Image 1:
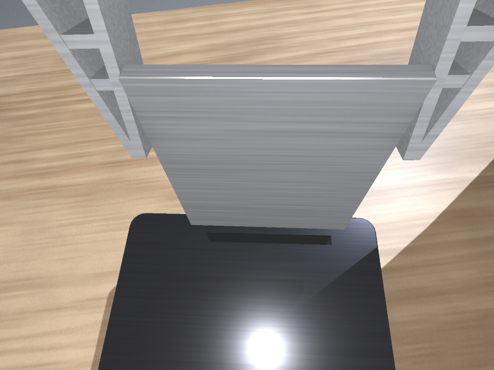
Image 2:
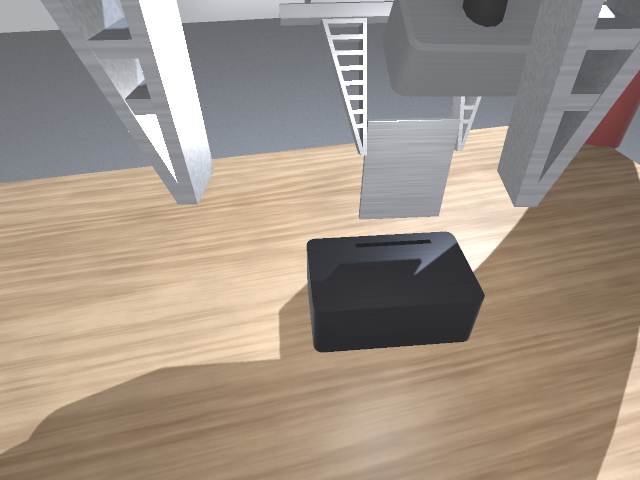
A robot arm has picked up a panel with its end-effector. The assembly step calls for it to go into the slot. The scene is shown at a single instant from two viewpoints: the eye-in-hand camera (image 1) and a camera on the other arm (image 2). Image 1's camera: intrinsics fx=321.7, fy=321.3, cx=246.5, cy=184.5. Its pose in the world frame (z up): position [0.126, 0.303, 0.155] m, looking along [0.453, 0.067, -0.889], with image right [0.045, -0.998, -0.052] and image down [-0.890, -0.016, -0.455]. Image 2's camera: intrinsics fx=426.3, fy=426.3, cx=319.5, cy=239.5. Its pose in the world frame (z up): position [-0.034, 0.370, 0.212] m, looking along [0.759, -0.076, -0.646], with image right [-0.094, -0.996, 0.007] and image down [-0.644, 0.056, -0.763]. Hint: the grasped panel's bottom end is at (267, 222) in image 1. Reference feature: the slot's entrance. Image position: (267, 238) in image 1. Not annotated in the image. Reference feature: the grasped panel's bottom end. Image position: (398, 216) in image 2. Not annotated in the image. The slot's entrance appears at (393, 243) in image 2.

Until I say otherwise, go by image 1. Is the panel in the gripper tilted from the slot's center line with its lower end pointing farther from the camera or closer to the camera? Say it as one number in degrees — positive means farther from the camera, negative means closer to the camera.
-2
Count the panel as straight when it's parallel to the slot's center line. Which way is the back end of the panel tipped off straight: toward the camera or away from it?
The back end is tipped away from the camera.
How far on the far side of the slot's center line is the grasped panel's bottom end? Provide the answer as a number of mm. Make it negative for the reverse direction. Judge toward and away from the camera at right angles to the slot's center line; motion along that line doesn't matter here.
-2.1
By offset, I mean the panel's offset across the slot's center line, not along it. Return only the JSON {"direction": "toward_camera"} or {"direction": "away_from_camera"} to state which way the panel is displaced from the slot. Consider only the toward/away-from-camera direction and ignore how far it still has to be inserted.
{"direction": "toward_camera"}
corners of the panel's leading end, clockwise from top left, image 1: (192, 216), (343, 220), (344, 229), (191, 225)
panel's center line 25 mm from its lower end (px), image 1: (268, 183)
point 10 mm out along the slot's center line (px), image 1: (267, 229)
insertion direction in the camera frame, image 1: [0.05, 0.46, 0.89]
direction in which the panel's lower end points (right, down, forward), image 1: [0.04, 0.49, 0.87]
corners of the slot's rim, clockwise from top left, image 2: (355, 243), (430, 239), (431, 243), (356, 247)
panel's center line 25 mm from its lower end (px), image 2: (404, 179)
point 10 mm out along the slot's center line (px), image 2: (395, 231)
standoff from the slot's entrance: 22.7 mm
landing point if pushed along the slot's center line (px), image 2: (394, 245)
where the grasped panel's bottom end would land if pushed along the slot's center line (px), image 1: (266, 243)
